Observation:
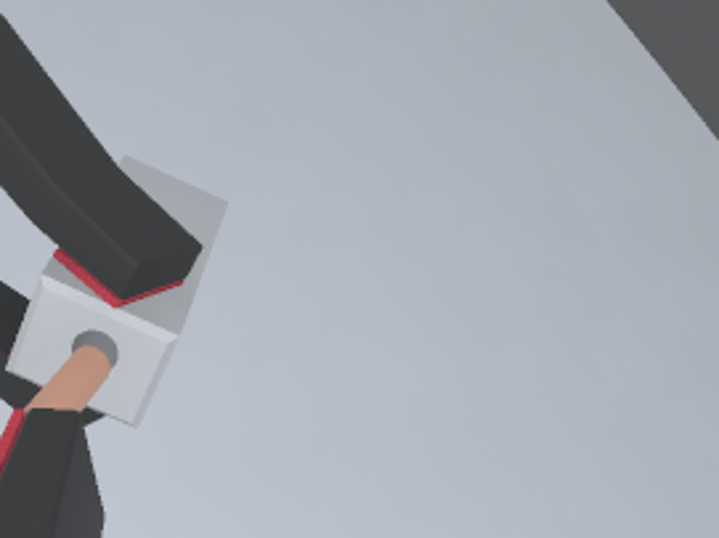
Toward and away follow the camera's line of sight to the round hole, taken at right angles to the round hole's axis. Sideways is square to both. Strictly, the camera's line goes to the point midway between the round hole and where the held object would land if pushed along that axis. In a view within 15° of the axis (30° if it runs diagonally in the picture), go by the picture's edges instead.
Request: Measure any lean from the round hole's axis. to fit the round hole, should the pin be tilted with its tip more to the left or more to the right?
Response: left

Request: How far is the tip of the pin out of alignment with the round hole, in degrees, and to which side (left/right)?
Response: 8 degrees, right

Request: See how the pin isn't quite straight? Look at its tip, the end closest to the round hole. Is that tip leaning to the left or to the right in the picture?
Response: Right
